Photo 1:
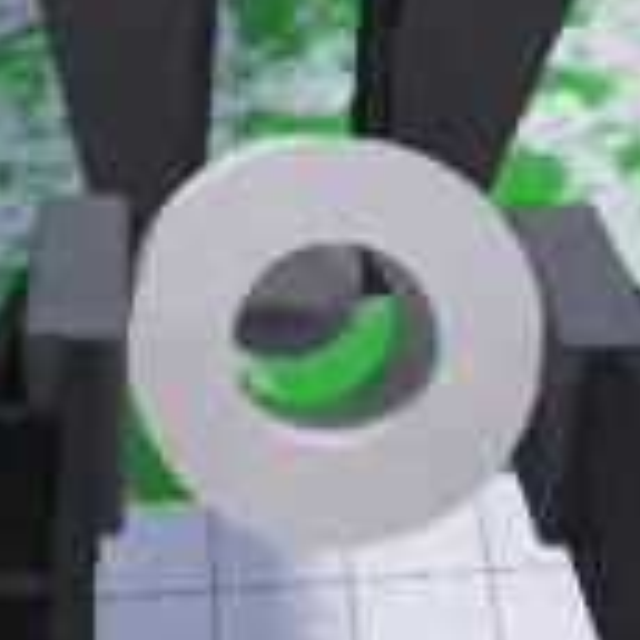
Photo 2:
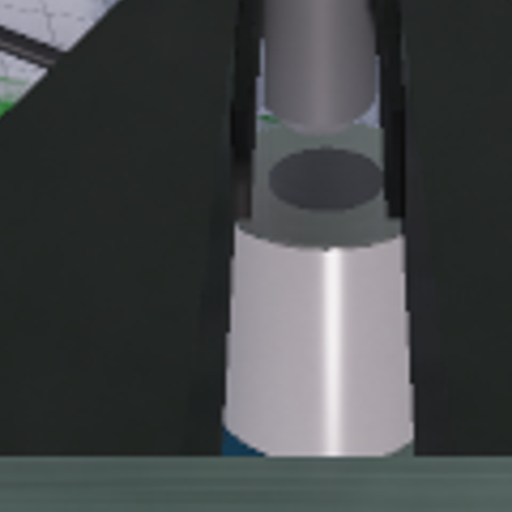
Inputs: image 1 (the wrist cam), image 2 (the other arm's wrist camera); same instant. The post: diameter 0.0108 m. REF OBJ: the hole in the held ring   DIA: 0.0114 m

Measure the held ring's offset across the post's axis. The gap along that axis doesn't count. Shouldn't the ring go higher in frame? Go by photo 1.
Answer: Yes

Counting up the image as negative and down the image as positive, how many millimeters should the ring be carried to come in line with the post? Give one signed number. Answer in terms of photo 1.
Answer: -1.6 mm

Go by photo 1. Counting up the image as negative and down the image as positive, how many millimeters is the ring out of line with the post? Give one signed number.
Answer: +1.6 mm

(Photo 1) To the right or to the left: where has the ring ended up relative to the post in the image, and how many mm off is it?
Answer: To the right, 0.7 mm
